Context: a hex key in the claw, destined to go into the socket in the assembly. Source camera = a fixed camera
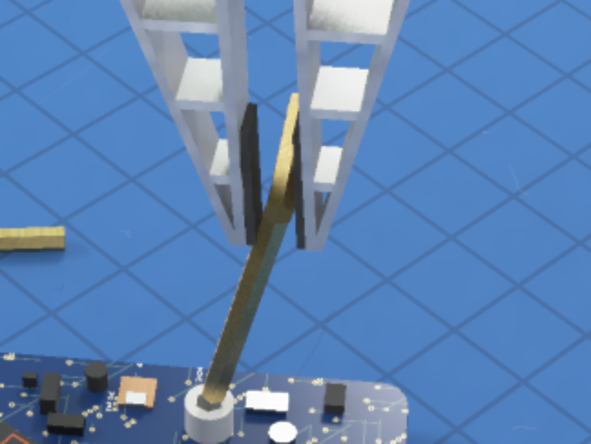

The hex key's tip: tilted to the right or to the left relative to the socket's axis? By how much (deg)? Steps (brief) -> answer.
Tip at (213, 393)
50 mm back along its center line: (251, 286)
If it were straight, that would be at (214, 250)
The difference has a component of 37.3 px to the right
At about 4.17 px/mm, that's 37.3 / 4.17 = 8.9 mm
Its top leans asin(8.9 / 50) = 10° that way, so its tip points to the left
Answer: 10 deg left
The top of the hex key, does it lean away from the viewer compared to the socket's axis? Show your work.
Tip at (213, 393)
50 mm back along its center line: (251, 286)
If it were straight, that would be at (214, 250)
The difference has a component of 30.0 px toward the viewer
At about 2.92 px/mm, that's 30.0 / 2.92 = 10.3 mm
Its top leans asin(10.3 / 50) = 12° that way, so its tip points away from the viewer
Answer: no
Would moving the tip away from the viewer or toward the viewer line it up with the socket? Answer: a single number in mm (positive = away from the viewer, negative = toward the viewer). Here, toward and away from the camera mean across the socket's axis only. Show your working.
Tip at (213, 393), socket at (209, 401)
Gap along the axis ≈ 2.5 mm
Pushed straight in, it lands at (213, 400)
Its miss has a component of 1.4 px away from the viewer
Scale that way ≈ 2.84 px/mm
Offset = 1.4 / 2.84 = 0.5 mm
Answer: -0.5
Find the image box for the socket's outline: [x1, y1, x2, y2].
[196, 391, 222, 411]
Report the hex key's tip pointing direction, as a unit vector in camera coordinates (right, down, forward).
[-0.23, 0.41, 0.88]
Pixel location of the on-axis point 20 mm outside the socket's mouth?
(209, 347)
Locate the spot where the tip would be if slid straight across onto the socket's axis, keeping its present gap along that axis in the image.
(209, 394)
